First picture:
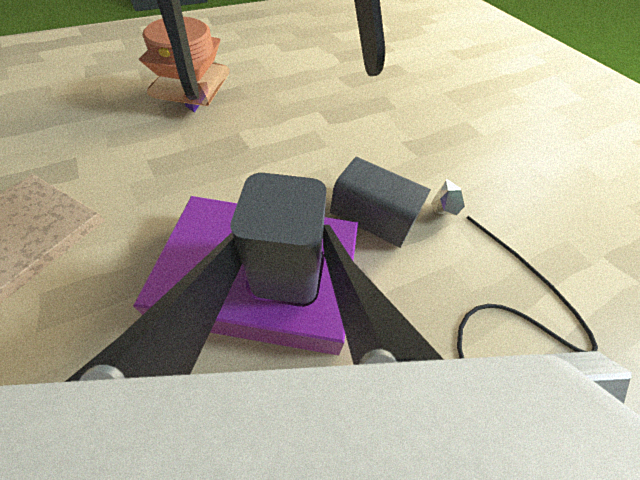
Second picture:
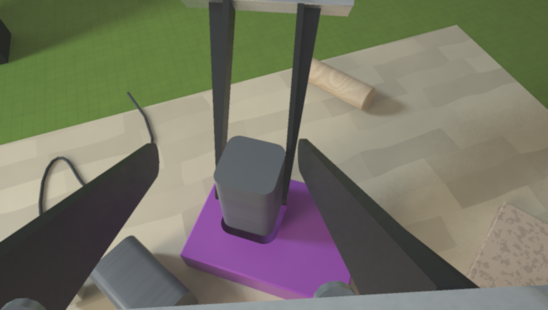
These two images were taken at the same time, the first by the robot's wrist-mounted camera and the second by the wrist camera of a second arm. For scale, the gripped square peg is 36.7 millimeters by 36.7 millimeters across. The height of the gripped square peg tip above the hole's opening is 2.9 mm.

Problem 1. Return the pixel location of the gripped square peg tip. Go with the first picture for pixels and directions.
(287, 271)

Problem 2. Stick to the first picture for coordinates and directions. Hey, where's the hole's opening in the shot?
(286, 270)

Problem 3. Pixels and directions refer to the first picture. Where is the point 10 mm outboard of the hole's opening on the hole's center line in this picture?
(286, 261)

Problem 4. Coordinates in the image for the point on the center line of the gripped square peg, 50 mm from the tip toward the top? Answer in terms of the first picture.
(281, 217)

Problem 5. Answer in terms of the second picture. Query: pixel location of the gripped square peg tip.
(253, 208)

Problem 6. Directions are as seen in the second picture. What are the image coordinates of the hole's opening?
(254, 212)

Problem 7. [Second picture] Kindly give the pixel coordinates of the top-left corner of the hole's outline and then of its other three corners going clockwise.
(238, 181), (290, 196), (272, 247), (216, 230)

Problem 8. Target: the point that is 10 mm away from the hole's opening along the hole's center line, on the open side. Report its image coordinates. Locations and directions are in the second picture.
(253, 206)

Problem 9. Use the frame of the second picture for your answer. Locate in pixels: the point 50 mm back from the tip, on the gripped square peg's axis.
(250, 170)

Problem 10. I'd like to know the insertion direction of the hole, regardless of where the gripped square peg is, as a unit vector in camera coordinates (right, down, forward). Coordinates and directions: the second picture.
[0.03, 0.57, 0.82]

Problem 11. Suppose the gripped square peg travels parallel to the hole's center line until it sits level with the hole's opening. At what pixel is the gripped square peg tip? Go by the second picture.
(254, 210)

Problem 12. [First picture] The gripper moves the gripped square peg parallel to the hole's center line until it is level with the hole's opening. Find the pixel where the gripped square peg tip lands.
(287, 273)

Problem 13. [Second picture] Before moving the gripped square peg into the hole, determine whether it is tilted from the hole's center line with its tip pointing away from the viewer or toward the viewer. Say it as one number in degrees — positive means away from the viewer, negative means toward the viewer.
0

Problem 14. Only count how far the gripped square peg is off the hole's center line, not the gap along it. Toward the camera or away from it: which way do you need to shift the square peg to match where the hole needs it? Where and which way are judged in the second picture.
Toward

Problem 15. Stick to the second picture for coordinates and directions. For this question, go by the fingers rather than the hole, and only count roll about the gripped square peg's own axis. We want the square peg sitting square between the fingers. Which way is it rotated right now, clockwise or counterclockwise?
Right now it's rotated clockwise, by 10°.

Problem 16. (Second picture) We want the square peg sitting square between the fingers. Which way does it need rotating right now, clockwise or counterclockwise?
It needs rotating counterclockwise, by 10°.

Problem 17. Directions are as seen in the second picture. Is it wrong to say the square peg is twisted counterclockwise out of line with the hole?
No
